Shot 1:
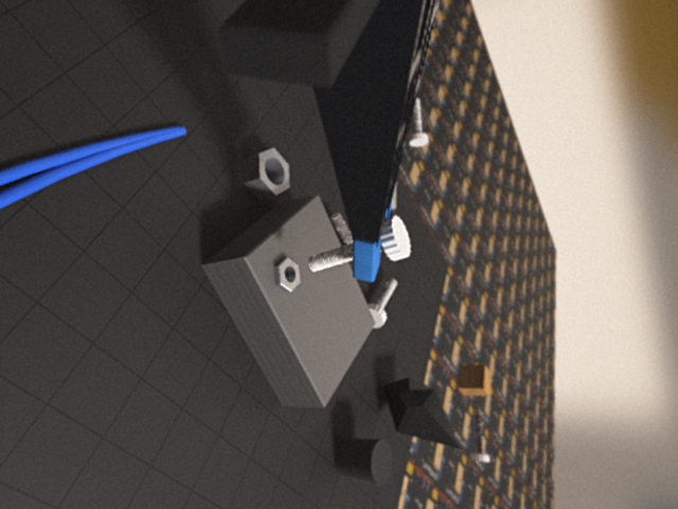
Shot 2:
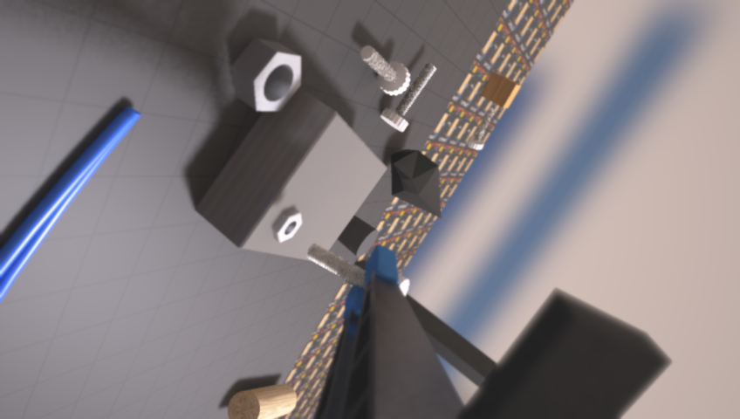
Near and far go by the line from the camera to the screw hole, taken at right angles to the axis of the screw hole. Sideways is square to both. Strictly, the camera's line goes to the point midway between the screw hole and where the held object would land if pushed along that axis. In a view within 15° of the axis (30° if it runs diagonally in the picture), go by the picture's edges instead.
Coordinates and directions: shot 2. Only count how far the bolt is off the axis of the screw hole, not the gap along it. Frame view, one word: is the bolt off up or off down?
down
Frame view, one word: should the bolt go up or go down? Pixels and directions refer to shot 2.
up
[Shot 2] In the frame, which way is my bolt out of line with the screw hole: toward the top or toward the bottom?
bottom
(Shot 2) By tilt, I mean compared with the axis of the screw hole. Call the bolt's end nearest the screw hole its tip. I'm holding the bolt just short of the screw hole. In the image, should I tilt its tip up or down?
Up
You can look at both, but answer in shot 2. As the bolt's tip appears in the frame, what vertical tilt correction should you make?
Tip tilted up
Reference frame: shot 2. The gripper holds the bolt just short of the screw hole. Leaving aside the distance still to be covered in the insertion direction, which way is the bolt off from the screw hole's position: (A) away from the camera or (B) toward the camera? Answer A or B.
B
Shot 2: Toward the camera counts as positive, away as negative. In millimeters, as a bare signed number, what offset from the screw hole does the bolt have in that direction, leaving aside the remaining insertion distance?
3
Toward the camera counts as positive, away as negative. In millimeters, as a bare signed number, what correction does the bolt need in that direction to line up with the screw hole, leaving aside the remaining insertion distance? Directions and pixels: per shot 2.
-3
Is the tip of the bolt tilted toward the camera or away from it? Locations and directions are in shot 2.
away
